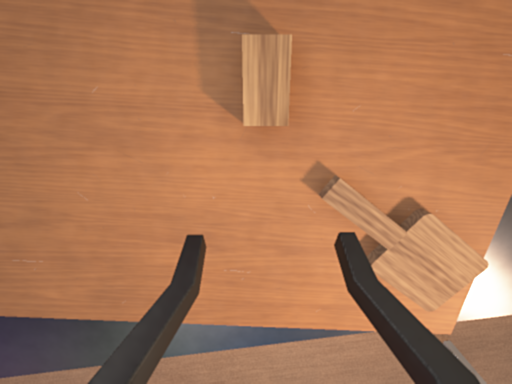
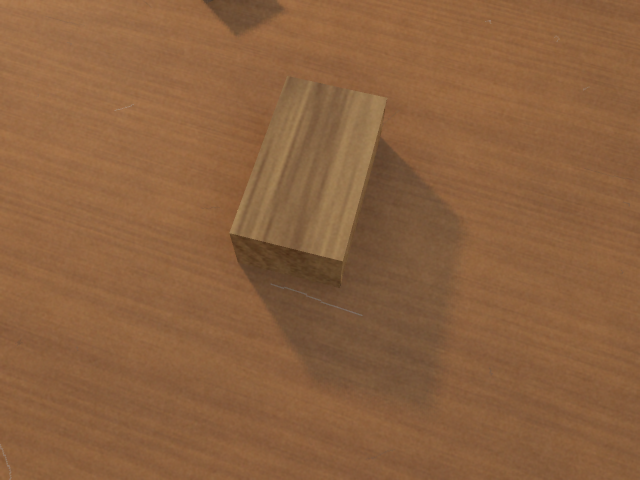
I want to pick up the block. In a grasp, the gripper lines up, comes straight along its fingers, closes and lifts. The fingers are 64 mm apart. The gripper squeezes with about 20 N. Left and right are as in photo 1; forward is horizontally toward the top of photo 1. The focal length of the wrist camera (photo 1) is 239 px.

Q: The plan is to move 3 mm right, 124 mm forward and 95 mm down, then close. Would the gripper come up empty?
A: Yes

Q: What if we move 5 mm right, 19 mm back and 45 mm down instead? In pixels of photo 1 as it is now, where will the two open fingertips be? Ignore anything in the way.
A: (226, 232) and (318, 230)

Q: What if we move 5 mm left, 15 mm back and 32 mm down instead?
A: (208, 235) and (309, 234)

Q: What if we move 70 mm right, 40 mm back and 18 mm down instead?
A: (329, 282) and (432, 281)

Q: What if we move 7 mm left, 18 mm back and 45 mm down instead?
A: (209, 230) and (302, 229)
